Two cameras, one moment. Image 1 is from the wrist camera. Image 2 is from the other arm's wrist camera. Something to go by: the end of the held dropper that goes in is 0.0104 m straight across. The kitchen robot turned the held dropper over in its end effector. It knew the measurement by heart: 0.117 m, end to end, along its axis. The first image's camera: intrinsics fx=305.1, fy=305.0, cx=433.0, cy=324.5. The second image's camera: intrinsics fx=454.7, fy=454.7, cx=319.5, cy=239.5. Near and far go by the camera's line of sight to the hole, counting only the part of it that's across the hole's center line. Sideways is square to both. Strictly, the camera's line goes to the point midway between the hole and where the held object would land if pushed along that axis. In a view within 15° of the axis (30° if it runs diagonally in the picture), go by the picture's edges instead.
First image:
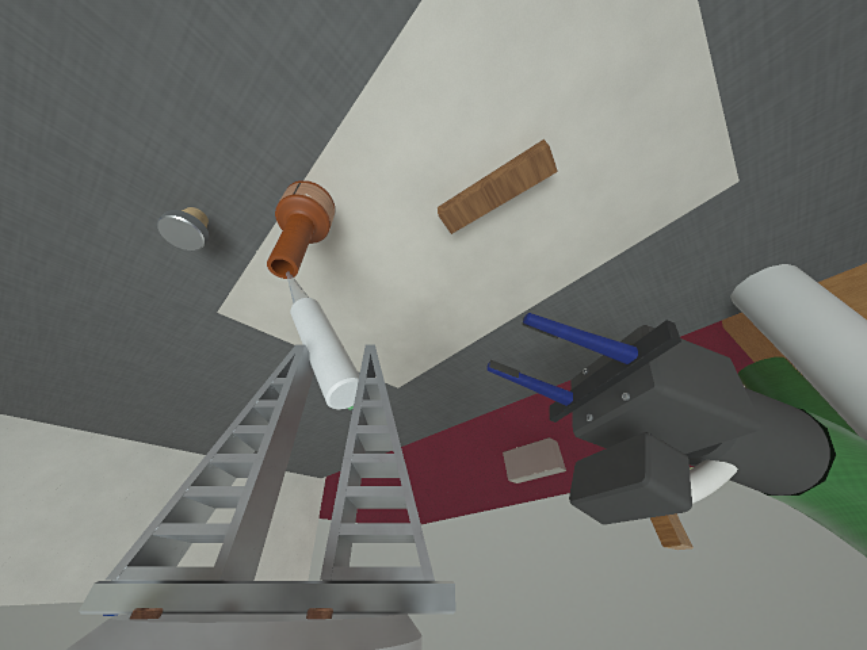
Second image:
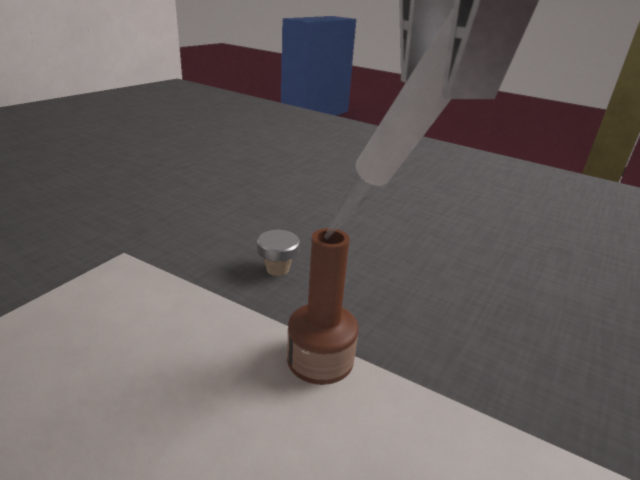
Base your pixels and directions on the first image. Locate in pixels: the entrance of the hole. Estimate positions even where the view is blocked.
(282, 267)
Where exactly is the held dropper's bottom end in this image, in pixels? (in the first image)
(288, 273)
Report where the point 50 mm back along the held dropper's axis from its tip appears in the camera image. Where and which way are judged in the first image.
(306, 310)
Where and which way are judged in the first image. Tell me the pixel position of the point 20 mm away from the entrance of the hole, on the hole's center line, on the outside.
(273, 289)
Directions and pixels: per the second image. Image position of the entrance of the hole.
(330, 237)
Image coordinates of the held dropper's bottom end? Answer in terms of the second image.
(326, 237)
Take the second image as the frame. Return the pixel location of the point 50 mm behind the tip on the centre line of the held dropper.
(372, 170)
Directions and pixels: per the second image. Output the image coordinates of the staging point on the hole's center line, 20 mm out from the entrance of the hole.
(333, 199)
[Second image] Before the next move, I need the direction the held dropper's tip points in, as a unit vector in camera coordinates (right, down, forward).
[-0.35, 0.52, 0.78]
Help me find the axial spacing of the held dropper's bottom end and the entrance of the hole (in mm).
1.6 mm
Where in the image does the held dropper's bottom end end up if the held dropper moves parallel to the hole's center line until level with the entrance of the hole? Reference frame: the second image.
(326, 240)
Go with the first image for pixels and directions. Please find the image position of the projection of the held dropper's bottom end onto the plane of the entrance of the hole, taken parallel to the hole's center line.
(288, 271)
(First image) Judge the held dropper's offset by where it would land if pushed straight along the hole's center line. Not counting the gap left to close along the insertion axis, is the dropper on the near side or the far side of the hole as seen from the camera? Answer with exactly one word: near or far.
far
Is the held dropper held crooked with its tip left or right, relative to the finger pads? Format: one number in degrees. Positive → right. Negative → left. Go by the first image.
-31
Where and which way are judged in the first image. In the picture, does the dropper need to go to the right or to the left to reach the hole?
It needs to go to the left.
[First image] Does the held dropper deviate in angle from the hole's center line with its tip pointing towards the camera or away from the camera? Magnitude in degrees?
away, 26 deg
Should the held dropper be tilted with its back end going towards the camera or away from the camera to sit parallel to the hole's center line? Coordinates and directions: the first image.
away
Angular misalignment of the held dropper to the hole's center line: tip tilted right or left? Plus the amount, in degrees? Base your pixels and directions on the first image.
left, 16 deg
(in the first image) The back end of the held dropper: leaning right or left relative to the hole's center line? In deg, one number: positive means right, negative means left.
+16
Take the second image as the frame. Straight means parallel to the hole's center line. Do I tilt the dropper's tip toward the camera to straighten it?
Yes.
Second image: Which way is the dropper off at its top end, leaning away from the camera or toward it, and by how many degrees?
Toward the camera, 25°
